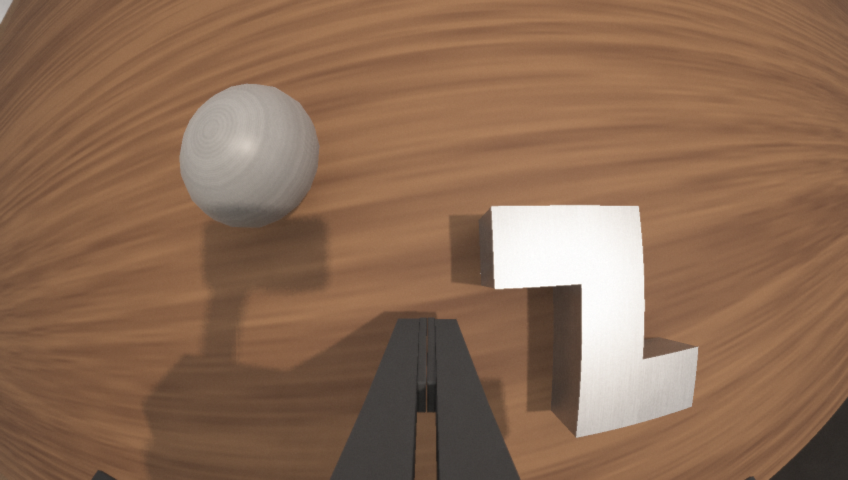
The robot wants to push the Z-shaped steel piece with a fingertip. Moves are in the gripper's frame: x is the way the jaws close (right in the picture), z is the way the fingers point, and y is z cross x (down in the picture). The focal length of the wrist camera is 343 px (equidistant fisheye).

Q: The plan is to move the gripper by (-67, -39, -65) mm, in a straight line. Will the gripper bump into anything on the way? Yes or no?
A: No

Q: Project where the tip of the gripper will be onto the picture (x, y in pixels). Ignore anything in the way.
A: (36, 317)

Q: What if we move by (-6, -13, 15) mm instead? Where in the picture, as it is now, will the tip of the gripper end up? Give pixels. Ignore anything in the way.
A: (410, 274)

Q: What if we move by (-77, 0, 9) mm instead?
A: (224, 305)

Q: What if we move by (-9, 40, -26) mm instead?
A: (398, 472)

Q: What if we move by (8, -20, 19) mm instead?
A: (452, 250)
